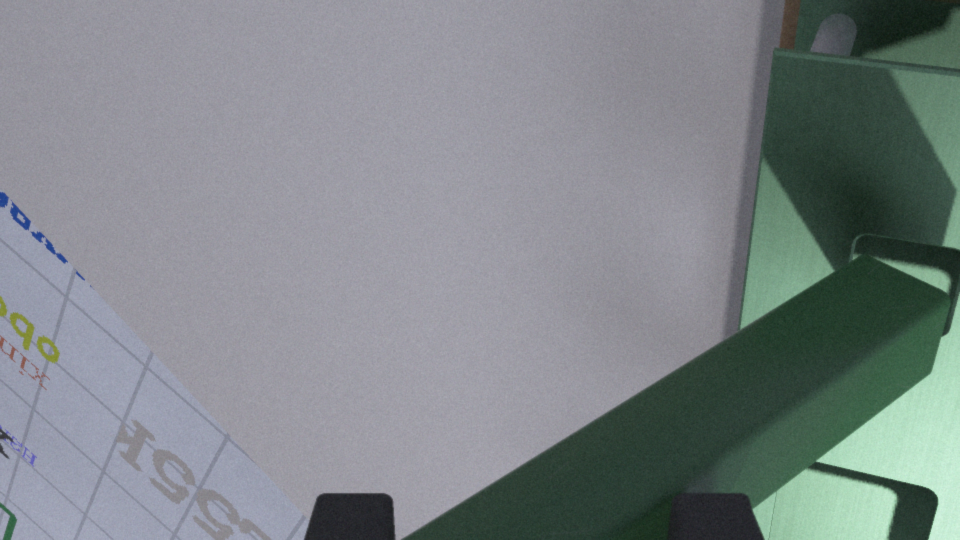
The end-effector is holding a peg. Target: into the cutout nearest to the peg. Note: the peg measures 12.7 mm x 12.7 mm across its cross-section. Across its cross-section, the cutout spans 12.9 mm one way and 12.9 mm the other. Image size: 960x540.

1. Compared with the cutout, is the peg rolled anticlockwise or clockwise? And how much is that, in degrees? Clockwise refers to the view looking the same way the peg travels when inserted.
1° clockwise

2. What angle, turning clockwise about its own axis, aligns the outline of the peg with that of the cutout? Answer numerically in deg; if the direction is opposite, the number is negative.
-1

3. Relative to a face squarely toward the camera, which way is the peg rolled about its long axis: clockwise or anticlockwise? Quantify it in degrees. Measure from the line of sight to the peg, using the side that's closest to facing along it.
33° anticlockwise

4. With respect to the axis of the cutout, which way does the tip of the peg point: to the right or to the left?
right

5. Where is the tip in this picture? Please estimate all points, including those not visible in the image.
(897, 312)

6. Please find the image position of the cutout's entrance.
(901, 286)

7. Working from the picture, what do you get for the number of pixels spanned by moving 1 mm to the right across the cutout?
8.3

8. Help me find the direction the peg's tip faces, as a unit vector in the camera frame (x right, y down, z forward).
[0.76, -0.36, 0.54]

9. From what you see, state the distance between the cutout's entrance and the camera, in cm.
15.2 cm

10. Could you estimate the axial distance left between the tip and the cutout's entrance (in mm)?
6

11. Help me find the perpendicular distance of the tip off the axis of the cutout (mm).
0
